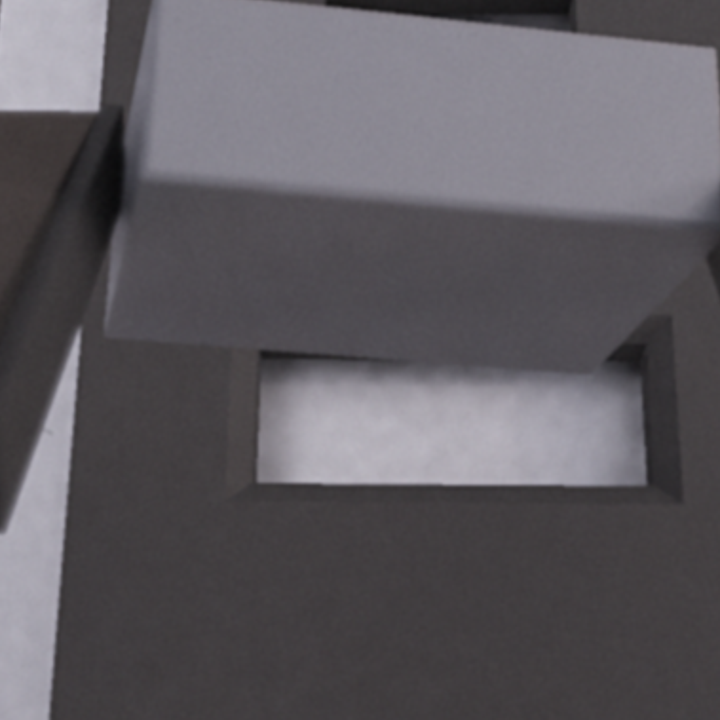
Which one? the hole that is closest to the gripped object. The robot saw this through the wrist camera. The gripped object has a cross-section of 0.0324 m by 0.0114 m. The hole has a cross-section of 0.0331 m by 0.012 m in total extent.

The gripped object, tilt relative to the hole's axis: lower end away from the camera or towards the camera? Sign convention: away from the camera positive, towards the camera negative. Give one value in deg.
-1
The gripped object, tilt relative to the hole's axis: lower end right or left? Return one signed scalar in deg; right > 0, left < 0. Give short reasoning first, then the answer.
Lower end at (353, 276)
20 mm back along its center line: (416, 157)
If it were straight, that would be at (345, 161)
The difference has a component of 70.7 px right
At about 17.26 px/mm, that's 70.7 / 17.26 = 4.1 mm
Its back end leans asin(4.1 / 20) = 12° that way, so its lower end points left
Answer: -12
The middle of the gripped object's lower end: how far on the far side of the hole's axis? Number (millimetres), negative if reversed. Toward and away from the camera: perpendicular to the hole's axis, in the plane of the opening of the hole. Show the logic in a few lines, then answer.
Lower end at (353, 276), hole at (453, 405)
Gap along the axis ≈ 33.3 mm
Pushed straight in, it lands at (361, 410)
Its miss has a component of 6.8 px towards the camera
Scale that way ≈ 11.86 px/mm
Offset = 6.8 / 11.86 = 0.6 mm
Answer: -0.6
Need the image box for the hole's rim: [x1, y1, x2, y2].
[250, 334, 657, 479]
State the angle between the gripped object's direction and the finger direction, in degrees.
48°
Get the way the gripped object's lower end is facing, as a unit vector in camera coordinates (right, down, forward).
[-0.19, 0.46, 0.87]
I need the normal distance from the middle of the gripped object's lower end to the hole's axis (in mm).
7.6 mm
